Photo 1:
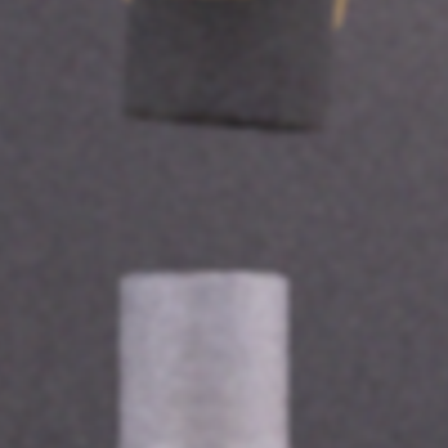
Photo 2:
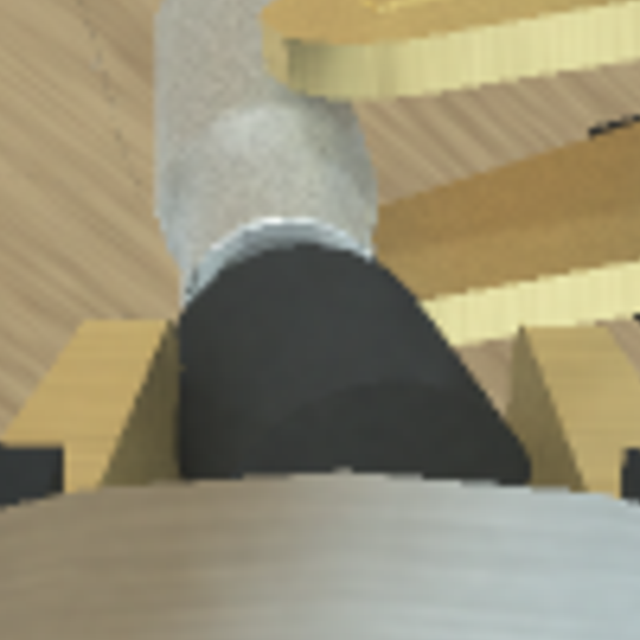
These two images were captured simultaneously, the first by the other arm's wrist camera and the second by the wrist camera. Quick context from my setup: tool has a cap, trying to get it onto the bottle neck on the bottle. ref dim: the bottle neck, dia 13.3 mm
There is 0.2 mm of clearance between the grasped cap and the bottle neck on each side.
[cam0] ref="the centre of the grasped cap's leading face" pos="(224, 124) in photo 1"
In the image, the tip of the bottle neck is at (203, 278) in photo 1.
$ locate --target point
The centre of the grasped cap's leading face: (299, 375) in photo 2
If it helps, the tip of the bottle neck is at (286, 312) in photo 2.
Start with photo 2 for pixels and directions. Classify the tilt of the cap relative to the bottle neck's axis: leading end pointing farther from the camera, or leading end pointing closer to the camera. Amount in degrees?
farther, 4 degrees

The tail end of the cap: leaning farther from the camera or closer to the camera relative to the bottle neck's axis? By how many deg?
closer, 4 degrees

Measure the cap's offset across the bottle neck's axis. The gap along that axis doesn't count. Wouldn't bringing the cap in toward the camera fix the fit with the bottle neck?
No

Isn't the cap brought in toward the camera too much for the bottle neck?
Yes

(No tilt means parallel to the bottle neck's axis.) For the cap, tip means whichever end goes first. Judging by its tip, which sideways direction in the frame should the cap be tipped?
Right
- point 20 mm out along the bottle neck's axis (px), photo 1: (202, 28)
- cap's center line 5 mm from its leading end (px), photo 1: (228, 60)
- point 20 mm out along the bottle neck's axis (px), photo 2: (311, 468)
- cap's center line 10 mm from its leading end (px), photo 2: (334, 446)
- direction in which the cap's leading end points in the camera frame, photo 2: [-0.24, -0.26, 0.94]
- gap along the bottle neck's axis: 12 mm
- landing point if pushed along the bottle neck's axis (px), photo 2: (285, 288)
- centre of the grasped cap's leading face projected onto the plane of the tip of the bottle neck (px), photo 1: (224, 278)
